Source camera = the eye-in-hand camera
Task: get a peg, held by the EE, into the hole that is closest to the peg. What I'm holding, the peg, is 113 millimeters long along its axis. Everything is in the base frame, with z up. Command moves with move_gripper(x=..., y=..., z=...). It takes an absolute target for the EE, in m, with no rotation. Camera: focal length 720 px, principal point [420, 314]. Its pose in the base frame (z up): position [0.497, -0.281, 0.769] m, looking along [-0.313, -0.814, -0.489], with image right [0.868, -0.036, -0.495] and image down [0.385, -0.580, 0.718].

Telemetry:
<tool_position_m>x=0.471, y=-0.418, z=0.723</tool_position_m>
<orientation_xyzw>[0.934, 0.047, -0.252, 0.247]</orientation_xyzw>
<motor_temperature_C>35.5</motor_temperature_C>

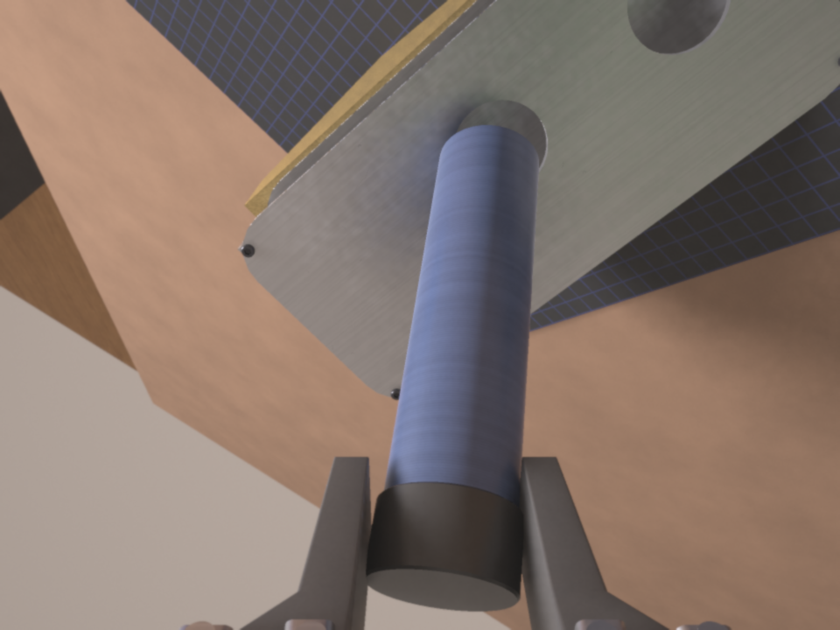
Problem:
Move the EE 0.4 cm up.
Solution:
move_gripper(x=0.471, y=-0.418, z=0.727)
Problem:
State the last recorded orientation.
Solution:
[0.934, 0.047, -0.252, 0.247]
